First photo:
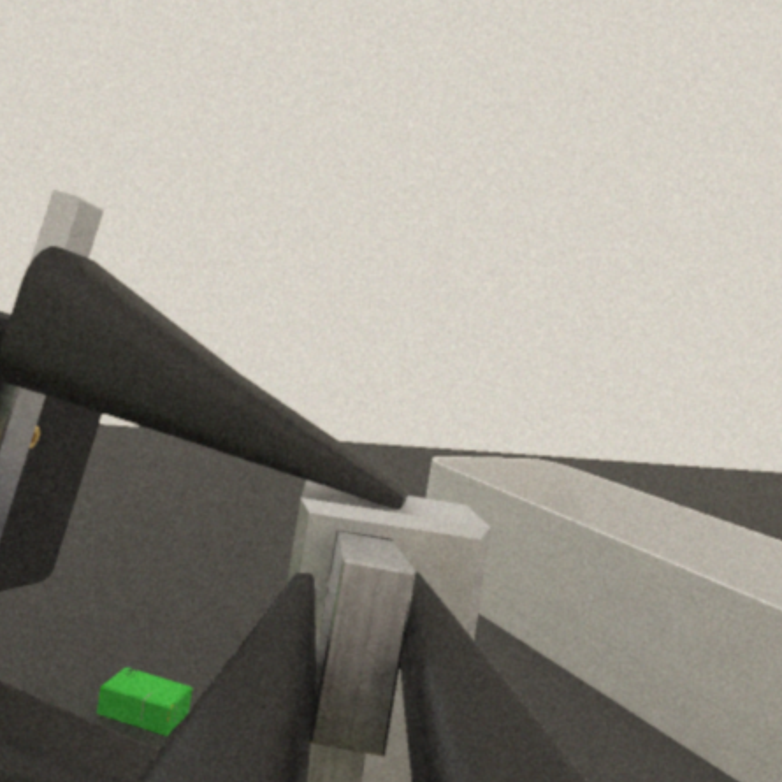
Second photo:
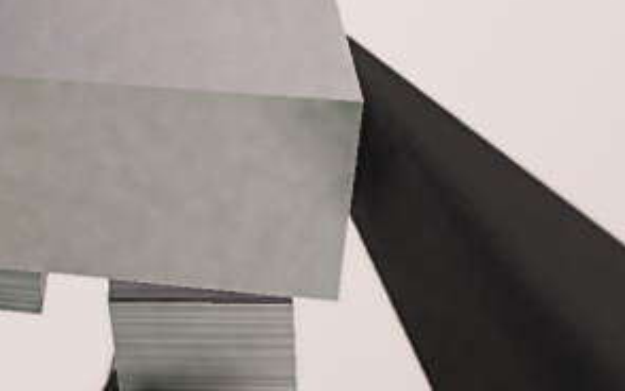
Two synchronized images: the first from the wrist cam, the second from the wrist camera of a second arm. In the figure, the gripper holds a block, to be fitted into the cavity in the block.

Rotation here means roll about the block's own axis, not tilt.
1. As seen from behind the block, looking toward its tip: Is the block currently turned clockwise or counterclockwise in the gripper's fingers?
clockwise
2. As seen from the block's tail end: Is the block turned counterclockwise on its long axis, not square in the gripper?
no
